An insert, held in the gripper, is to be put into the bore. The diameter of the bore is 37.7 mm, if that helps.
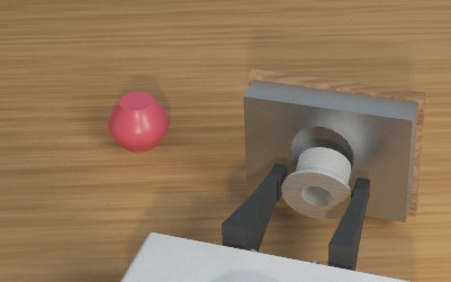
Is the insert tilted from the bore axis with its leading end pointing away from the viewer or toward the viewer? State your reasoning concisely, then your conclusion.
If it were straight, the insert would be seen about 39° from end-on
It's seen about 51° from end-on
Its back end leans 51 - 39 = 12° away from the viewer, so its leading end points toward the viewer
=> Toward
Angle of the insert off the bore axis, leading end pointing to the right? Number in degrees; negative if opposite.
-7
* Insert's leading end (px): [324, 165]
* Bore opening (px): [321, 154]
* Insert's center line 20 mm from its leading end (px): [318, 190]
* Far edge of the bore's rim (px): [312, 176]
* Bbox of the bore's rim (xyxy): [291, 128, 351, 179]
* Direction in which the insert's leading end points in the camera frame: [0.22, -0.73, 0.65]
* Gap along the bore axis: 5.9 mm
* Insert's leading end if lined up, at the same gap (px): [319, 159]
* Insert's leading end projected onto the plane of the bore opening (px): [327, 159]
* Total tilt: 14 degrees
